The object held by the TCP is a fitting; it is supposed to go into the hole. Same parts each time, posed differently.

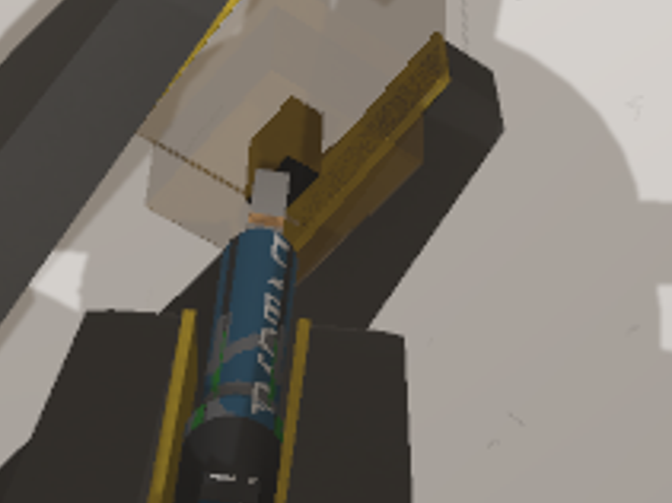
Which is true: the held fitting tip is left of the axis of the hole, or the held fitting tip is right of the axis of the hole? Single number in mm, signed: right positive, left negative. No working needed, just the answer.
-1

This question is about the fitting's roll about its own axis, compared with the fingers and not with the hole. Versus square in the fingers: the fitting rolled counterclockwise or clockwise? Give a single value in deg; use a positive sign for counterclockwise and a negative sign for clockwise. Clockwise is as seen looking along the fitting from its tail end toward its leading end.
-6.5

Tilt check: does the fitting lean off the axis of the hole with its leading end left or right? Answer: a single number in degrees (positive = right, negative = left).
2.5
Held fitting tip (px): [269, 194]
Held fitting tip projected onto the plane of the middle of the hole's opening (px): [270, 180]

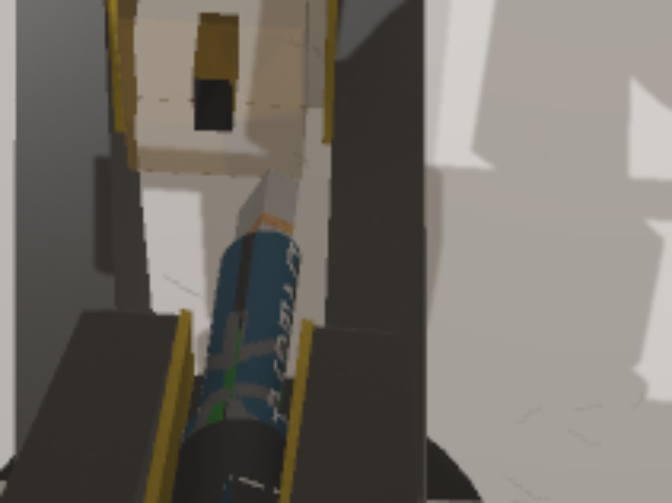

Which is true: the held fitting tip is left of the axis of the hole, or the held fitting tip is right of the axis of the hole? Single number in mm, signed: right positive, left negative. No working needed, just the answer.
5

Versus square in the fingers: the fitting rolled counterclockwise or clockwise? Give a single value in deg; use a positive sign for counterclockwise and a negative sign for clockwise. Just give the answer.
-25.8

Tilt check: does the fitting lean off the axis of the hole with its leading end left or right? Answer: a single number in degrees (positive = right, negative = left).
2.3
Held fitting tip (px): [269, 194]
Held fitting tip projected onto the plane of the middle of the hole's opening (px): [276, 106]

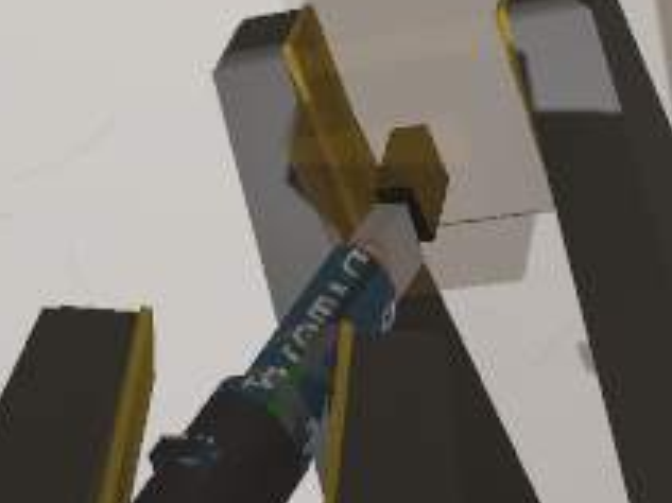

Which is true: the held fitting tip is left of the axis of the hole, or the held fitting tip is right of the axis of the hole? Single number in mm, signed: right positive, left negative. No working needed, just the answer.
0

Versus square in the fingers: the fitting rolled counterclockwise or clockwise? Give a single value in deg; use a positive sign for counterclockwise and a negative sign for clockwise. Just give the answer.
21.5

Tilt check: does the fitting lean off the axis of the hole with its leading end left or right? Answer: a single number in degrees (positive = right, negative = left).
14.1
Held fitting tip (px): [401, 231]
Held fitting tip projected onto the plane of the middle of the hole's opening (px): [405, 214]

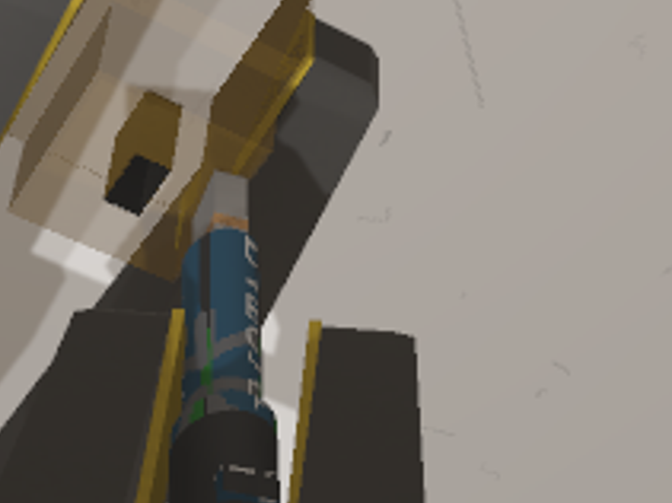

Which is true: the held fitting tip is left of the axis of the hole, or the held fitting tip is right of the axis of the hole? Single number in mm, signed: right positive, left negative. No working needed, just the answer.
7

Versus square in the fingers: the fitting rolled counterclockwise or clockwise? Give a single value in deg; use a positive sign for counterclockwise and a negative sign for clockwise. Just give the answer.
-18.5

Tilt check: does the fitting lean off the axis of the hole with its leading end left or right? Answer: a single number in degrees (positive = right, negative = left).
-6.1
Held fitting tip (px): [219, 197]
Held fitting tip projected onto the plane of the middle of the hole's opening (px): [219, 193]

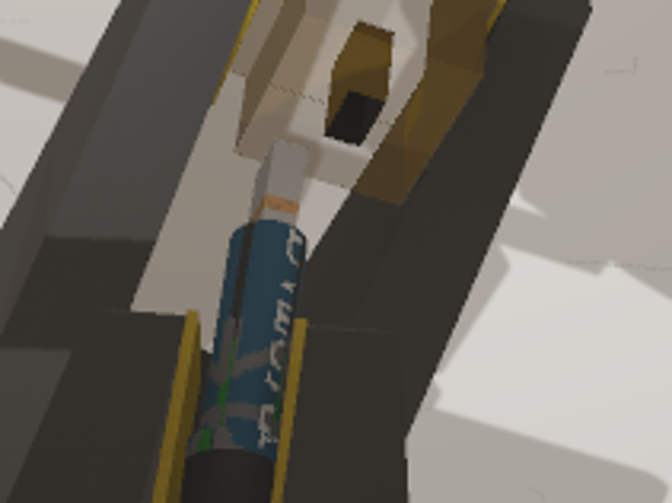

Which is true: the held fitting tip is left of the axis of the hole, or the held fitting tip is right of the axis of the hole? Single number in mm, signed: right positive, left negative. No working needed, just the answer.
-5

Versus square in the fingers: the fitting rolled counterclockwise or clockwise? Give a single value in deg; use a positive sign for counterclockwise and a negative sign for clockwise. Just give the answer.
-16.4

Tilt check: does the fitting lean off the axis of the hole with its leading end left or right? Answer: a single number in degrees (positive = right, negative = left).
1.0
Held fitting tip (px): [282, 159]
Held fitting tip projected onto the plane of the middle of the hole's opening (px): [291, 98]

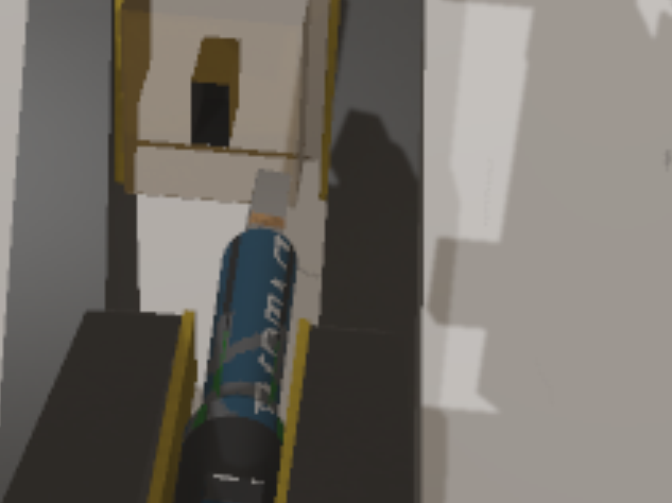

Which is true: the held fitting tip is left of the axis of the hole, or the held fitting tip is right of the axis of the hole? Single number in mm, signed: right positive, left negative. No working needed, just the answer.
6

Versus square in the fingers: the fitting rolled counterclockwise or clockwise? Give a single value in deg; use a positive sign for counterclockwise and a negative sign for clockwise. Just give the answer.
-8.8

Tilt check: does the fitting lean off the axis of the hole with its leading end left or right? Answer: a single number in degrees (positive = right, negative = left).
-2.3
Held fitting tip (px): [269, 194]
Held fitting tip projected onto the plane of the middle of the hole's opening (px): [282, 121]

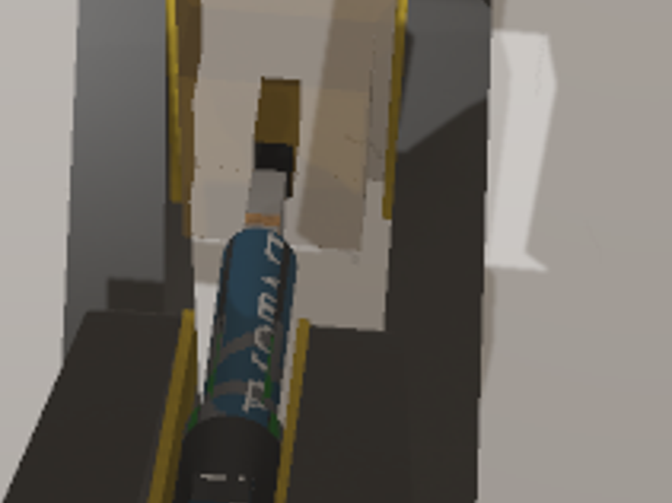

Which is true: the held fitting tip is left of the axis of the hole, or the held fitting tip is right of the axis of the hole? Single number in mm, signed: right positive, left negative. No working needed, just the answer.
0

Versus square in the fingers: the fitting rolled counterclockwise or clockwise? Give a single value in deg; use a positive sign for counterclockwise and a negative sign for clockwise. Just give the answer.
0.0

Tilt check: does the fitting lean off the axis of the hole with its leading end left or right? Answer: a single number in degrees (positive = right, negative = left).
0.0
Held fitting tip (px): [269, 194]
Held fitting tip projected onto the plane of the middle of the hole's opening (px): [272, 170]

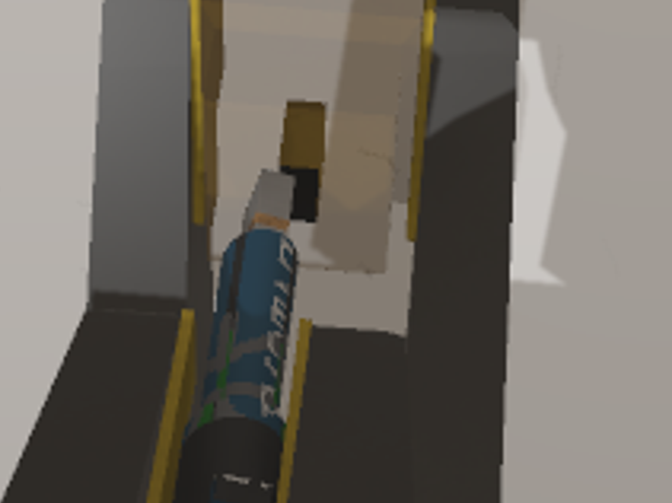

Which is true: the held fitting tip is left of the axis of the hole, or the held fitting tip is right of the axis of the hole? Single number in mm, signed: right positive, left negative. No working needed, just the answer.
-2

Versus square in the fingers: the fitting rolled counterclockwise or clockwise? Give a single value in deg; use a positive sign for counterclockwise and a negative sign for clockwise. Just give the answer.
-15.7

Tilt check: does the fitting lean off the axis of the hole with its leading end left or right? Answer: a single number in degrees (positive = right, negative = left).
0.0
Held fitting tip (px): [269, 194]
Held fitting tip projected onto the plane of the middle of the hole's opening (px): [269, 193]
